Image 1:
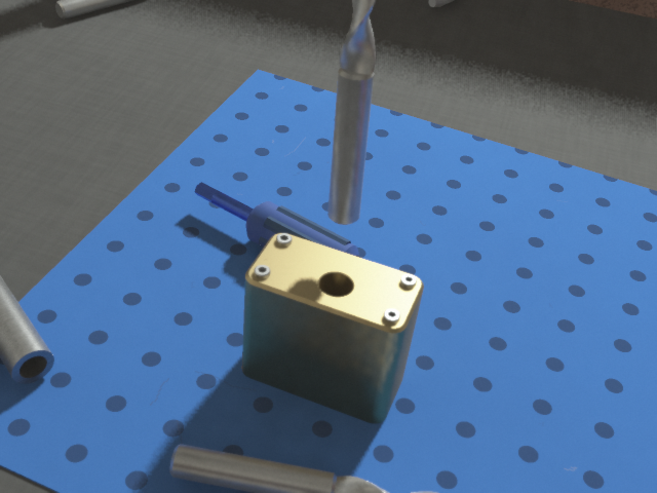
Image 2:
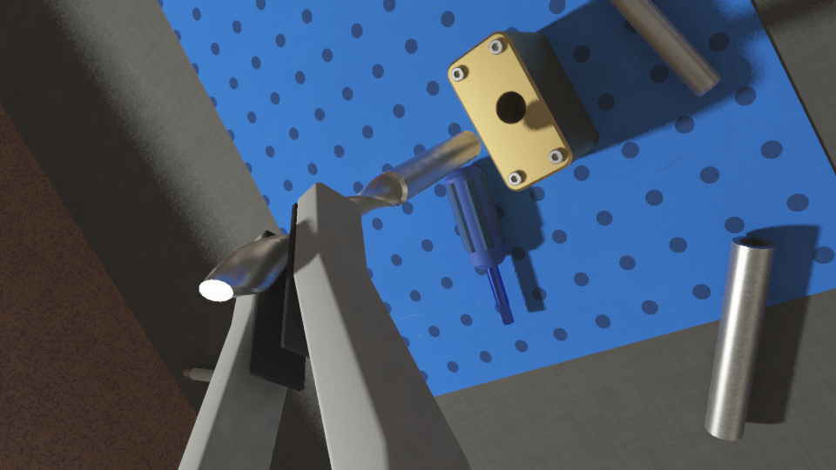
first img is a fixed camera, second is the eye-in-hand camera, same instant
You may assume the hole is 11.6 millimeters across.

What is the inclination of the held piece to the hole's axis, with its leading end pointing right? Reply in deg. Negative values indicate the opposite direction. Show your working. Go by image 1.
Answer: Leading end at (343, 217)
50 mm back along its center line: (355, 80)
If it were straight, that would be at (360, 88)
The difference has a component of 6.4 px left
At about 3.33 px/mm, that's 6.4 / 3.33 = 1.9 mm
Its back end leans asin(1.9 / 50) = 2° that way, so its leading end points right
Answer: 2

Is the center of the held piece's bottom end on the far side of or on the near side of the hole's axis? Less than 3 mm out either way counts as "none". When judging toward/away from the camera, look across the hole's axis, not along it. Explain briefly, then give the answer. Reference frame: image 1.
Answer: Image 1: leading end at (343, 217), hole at (336, 284)
Image 2: leading end at (468, 144), hole at (510, 107)
Let g be the gap along the axis, d the offset away from image 1's camera, and s the offset to the right in image 1
s ≈ -0.5 mm
In image 1 it looks 22.5 mm out along the axis: 0.72 g + 0.69 d = 22.5
In image 2 it looks 8.4 mm across the axis (down is positive): 0.51 d - 0.86 s = 8.4
Solving: g = 16.3 mm, d = 15.6 mm
Answer: Far side

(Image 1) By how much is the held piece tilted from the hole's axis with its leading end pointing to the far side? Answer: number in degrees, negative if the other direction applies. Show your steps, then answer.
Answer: If it were straight, the held piece would be seen about 51° from end-on
It's seen about 56° from end-on
Its back end leans 56 - 51 = 5° to the far side, so its leading end points to the near side
Answer: -5

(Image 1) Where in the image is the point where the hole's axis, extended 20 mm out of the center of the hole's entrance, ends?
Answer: (342, 239)

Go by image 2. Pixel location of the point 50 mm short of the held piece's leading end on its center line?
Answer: (396, 186)

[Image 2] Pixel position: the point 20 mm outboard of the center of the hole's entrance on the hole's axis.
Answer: (491, 113)

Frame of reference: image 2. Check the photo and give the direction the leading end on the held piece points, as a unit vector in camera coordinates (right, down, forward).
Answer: [0.50, -0.38, 0.78]

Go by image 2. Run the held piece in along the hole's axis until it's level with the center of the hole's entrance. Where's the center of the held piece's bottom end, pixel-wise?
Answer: (485, 138)

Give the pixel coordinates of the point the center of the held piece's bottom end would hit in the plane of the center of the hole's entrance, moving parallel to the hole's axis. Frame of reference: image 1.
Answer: (338, 253)

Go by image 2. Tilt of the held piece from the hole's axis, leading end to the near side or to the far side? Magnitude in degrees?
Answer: Near side, 4°

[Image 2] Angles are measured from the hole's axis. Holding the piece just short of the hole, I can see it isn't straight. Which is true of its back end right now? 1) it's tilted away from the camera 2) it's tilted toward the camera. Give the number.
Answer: 1

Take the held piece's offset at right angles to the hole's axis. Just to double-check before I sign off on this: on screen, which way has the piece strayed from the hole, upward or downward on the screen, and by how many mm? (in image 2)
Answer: Downward, 7.8 mm

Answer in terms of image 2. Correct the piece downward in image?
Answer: No
